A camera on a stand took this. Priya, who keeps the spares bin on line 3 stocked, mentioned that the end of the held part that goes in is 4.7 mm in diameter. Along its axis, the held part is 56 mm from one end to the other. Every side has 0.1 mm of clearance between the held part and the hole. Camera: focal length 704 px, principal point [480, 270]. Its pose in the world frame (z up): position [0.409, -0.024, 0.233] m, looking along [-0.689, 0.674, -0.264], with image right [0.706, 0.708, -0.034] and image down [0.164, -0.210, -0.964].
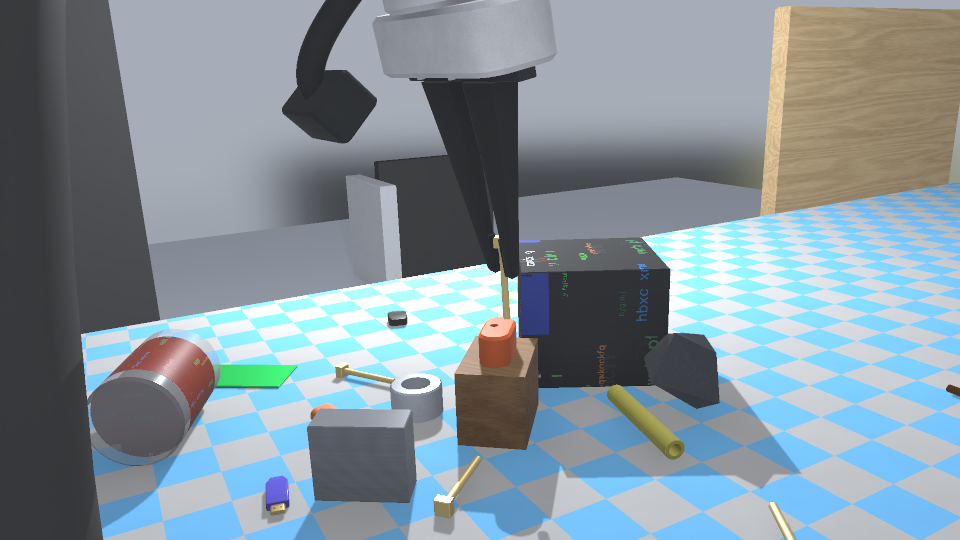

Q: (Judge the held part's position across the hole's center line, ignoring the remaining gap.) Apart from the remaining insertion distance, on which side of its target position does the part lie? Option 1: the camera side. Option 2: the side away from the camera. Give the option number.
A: 1
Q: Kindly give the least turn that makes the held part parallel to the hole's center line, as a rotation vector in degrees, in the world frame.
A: [-2, 1, 0]
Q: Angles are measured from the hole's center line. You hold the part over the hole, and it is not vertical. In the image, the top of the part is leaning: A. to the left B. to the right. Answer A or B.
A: A
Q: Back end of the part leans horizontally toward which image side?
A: Left
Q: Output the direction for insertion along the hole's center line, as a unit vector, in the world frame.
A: [0.00, 0.00, -1.00]
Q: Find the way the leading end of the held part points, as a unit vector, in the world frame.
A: [0.01, 0.04, -1.00]
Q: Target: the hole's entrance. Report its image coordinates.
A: [494, 325]
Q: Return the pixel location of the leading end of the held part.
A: [506, 318]
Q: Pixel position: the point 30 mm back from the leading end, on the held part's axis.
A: [504, 275]
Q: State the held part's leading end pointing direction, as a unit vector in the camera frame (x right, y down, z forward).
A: [0.07, 0.96, 0.29]
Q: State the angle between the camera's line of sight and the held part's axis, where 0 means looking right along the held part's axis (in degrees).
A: 69°
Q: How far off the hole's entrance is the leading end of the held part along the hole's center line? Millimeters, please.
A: 7.9 mm
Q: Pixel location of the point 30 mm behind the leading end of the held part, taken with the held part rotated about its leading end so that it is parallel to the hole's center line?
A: [505, 274]
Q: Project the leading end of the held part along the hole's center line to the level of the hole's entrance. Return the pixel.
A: [507, 329]
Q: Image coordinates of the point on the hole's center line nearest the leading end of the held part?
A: [493, 314]
